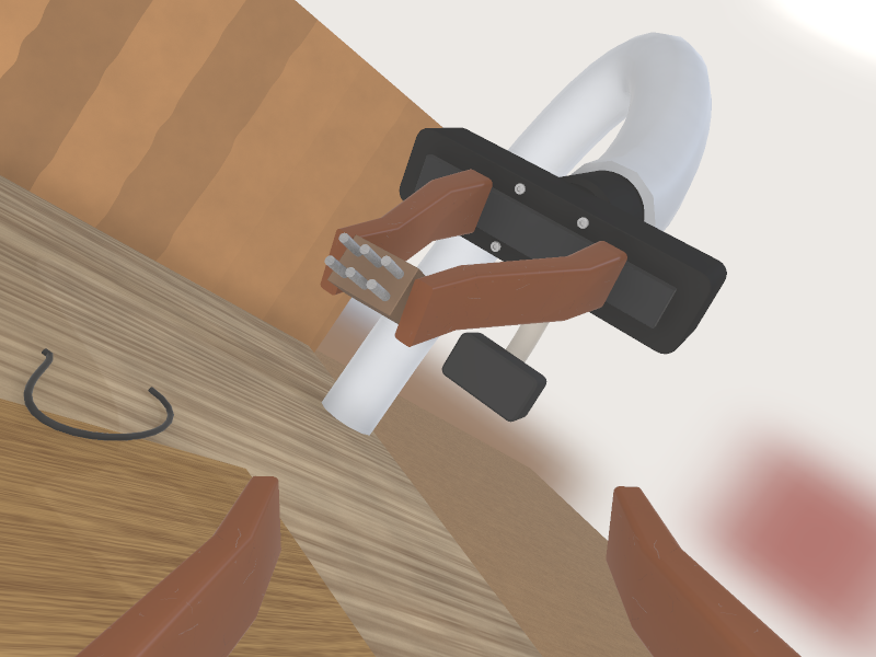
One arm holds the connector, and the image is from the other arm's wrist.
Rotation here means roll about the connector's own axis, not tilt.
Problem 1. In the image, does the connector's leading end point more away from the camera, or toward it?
toward
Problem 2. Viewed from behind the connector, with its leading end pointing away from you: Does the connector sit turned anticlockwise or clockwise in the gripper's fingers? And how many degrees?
clockwise, 3 degrees
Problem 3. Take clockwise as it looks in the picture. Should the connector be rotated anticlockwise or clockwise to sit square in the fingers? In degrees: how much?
clockwise, 3 degrees
